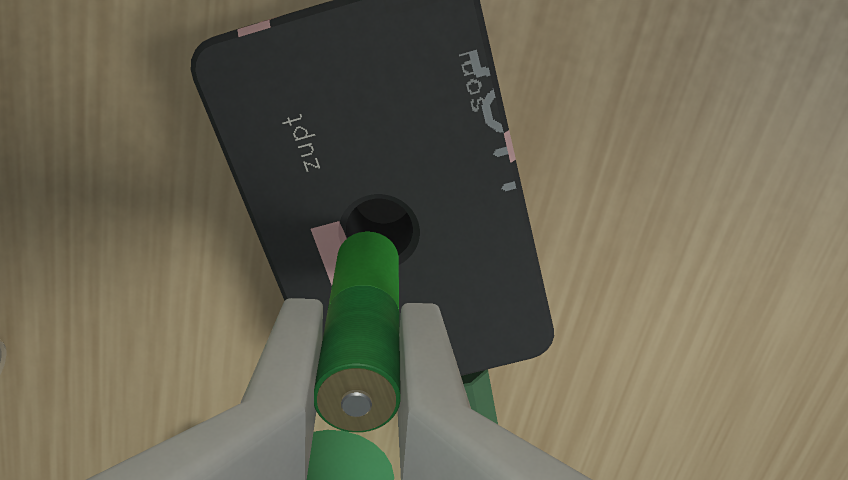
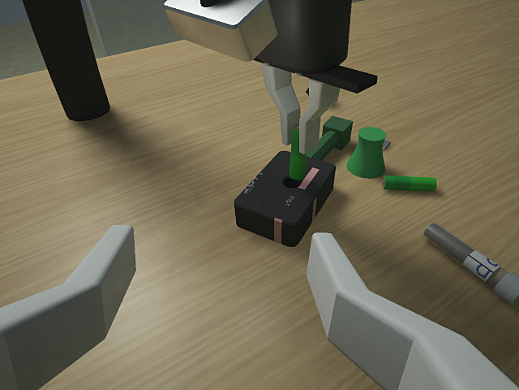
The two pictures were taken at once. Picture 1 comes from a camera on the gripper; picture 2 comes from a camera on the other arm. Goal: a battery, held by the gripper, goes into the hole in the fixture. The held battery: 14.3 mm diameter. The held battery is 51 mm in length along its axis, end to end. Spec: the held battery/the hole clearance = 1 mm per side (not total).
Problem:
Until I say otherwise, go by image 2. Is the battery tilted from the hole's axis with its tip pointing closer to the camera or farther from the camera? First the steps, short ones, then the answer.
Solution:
If it were straight, the battery would be seen about 53° from end-on
It's seen about 56° from end-on
Its back end leans 56 - 53 = 3° farther from the camera, so its tip points closer to the camera
Final answer: closer
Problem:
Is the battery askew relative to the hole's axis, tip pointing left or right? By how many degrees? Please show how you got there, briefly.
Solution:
Tip at (297, 175)
30 mm back along its center line: (299, 148)
If it were straight, that would be at (298, 148)
The difference has a component of 0.6 px right
At about 1.13 px/mm, that's 0.6 / 1.13 = 0.5 mm
Its back end leans asin(0.5 / 30) = 1° that way, so its tip points left
Final answer: left, 1 deg
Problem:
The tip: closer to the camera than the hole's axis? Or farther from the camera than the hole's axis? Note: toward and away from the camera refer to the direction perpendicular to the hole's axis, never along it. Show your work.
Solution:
Image 2: tip at (297, 175), hole at (292, 181)
Image 1: tip at (368, 258), hole at (379, 232)
Let g be the gap along the axis, d the offset away from image 2's camera, and s the offset to the right in image 2
s ≈ 4.6 mm
In image 2 it looks 5.5 mm out along the axis: 0.79 g + 0.62 d - 0.01 s = 5.5
In image 1 it looks -2.0 mm across the axis (right is positive): 0.73 d - 0.68 s = -2.0
Solving: g = 5.8 mm, d = 1.5 mm
Final answer: farther
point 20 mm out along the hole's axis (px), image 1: (375, 268)
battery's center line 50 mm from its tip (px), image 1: (356, 400)
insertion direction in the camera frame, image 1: [-0.02, -0.39, 0.92]
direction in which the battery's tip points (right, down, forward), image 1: [-0.04, -0.44, 0.90]
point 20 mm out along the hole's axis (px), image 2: (292, 164)
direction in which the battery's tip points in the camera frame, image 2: [0.01, 0.79, 0.61]
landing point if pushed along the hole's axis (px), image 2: (297, 180)
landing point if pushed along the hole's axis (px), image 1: (369, 248)
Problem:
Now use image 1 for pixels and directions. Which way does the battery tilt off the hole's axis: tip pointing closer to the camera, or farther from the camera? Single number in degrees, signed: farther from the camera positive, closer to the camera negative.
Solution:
-3
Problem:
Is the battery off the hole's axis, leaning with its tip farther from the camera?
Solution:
no
